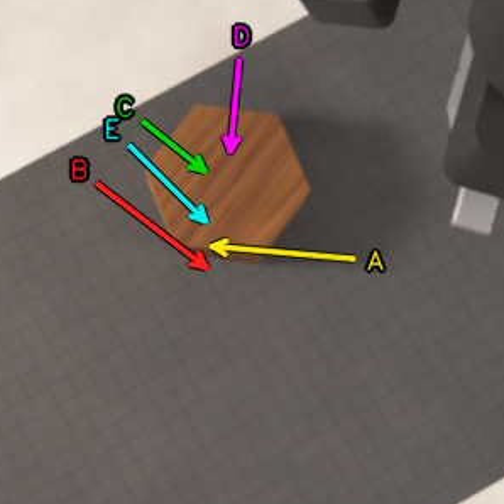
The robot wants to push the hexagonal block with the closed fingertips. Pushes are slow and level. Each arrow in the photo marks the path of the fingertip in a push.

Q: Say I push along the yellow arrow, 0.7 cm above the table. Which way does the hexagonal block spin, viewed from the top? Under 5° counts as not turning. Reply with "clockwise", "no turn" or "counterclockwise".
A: clockwise
